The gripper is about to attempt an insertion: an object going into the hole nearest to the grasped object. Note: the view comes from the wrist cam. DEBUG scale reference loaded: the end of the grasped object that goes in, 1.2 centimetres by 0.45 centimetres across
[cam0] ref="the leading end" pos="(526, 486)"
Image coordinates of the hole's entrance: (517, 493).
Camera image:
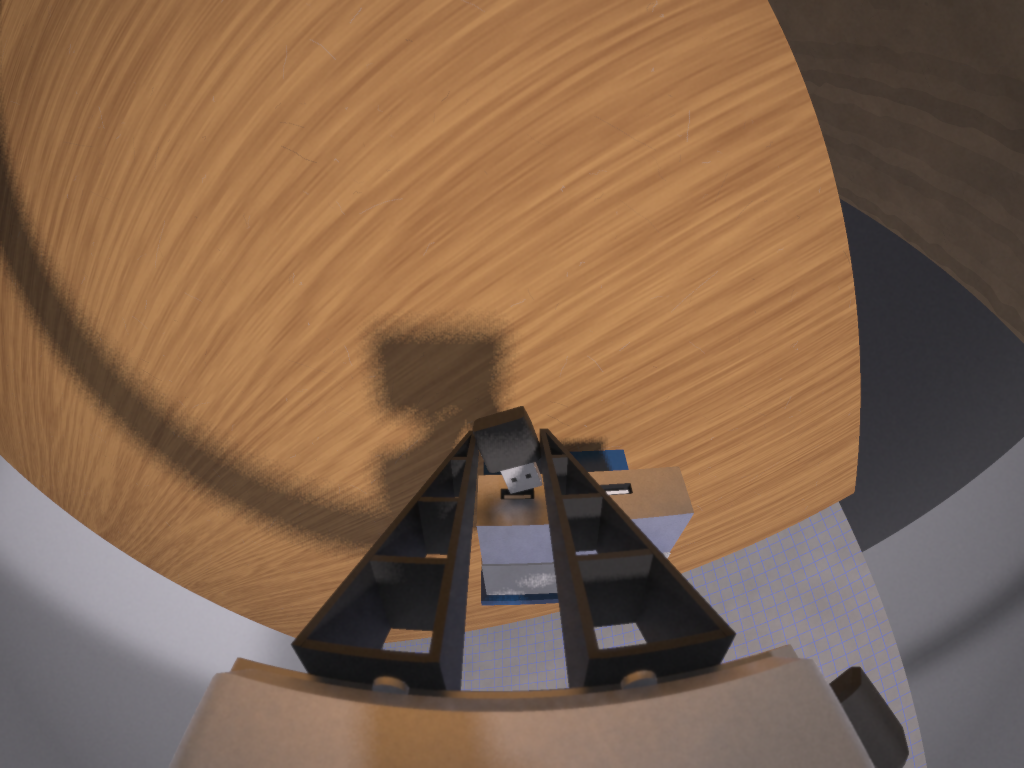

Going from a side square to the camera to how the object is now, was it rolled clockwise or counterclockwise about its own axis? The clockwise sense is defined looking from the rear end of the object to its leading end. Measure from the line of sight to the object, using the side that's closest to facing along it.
clockwise
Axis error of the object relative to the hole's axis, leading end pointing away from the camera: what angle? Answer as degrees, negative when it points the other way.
-18
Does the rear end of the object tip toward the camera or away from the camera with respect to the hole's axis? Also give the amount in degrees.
away, 18 degrees
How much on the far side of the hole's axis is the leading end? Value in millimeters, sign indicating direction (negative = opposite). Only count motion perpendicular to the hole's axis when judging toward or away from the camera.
0
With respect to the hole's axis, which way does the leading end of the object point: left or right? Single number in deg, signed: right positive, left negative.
19
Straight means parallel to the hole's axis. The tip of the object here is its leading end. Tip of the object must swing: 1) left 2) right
1
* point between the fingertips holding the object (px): (508, 441)
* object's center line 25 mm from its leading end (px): (502, 429)
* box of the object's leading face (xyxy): [510, 478, 542, 494]
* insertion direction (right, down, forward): [0.01, 0.75, 0.66]
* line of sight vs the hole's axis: 34 degrees
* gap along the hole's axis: 5 mm
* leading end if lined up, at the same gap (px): (517, 486)
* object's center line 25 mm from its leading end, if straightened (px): (527, 441)
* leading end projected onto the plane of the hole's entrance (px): (526, 493)
